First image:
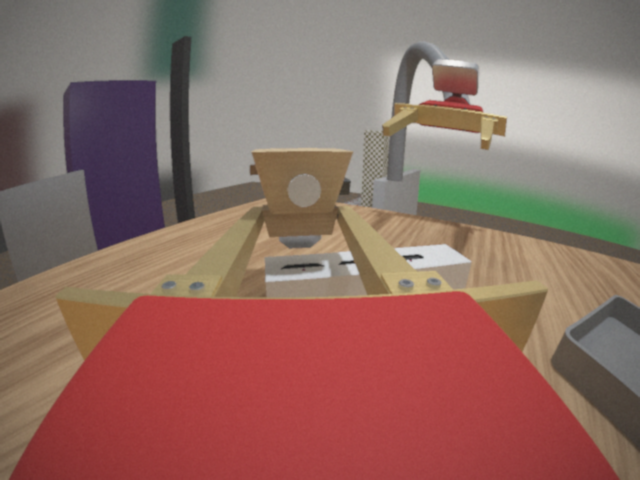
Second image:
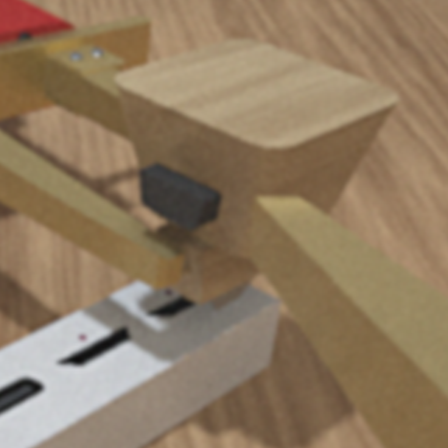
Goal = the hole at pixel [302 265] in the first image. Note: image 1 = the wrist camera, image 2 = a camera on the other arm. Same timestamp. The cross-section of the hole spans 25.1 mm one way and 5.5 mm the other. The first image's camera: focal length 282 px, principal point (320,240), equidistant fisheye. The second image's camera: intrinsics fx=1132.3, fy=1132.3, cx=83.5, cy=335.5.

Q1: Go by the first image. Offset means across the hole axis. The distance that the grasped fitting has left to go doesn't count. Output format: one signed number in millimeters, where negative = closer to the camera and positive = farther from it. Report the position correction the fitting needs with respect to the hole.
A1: -12

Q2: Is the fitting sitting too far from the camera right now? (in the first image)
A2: Yes

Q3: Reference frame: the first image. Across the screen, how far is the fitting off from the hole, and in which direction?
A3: 1 mm to the left
